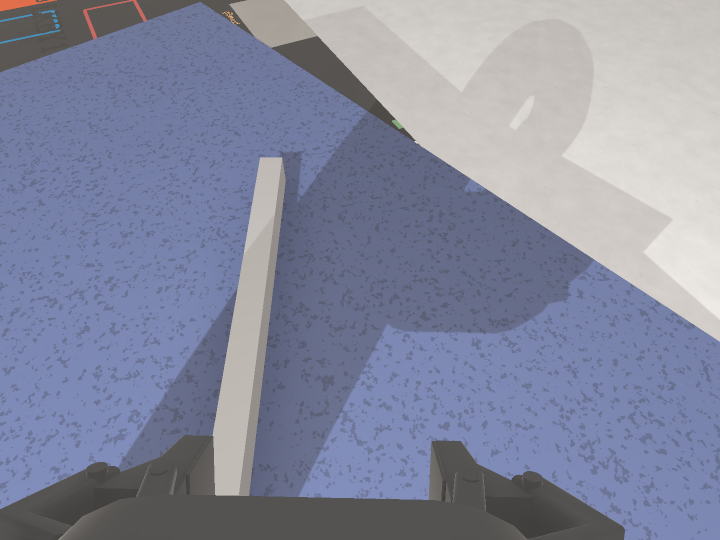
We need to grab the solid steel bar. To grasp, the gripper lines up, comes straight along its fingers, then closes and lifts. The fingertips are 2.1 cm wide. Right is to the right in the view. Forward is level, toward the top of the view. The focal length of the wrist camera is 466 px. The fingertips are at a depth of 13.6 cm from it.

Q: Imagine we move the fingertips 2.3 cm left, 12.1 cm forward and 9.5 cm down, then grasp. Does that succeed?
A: No

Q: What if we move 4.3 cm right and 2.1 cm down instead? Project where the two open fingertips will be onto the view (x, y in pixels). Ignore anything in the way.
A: [359, 485] and [550, 489]

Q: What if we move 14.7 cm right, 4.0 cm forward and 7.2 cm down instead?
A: [580, 418] and [714, 421]

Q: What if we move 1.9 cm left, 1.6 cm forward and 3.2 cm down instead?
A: [191, 446] and [362, 449]

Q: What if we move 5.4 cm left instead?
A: [29, 469] and [244, 473]
